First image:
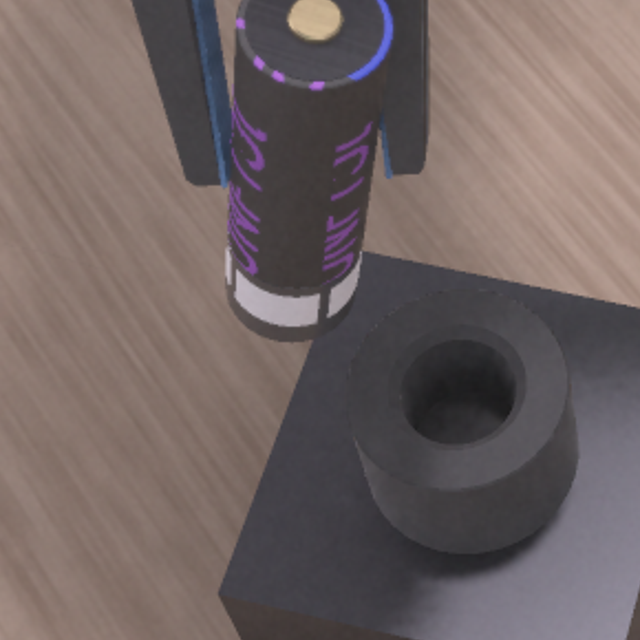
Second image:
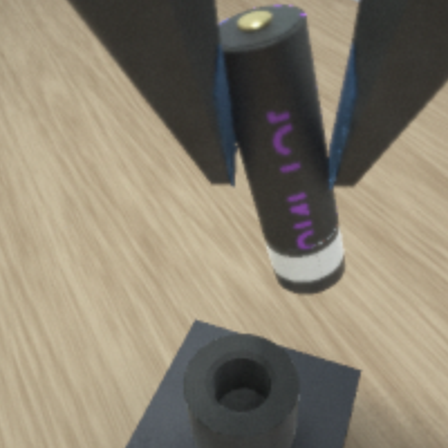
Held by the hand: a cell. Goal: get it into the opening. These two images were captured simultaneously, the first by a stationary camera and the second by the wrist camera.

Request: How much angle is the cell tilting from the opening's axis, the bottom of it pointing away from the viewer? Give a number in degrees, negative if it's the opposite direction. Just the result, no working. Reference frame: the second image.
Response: -1

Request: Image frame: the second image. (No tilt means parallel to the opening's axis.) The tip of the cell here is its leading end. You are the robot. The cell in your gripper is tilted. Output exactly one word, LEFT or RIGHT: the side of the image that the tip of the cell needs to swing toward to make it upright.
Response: LEFT

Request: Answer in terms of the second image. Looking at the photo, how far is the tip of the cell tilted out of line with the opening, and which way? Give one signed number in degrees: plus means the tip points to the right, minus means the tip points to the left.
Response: 12°

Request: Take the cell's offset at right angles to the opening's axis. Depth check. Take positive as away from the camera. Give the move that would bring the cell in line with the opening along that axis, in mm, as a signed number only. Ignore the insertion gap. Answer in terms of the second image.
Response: -5.7

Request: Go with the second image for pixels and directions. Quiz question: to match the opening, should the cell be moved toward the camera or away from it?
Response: Toward it
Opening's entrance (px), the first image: (457, 386)
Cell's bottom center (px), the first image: (291, 286)
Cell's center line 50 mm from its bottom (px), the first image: (308, 92)
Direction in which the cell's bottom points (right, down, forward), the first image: [-0.20, 0.54, 0.82]
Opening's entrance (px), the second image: (241, 380)
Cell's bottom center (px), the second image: (309, 268)
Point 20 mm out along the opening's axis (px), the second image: (238, 343)
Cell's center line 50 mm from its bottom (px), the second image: (271, 97)
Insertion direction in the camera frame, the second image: [0.05, 0.73, 0.68]
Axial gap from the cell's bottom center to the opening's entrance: 46.4 mm
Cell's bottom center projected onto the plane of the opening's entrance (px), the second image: (301, 367)
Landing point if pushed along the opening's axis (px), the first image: (339, 427)
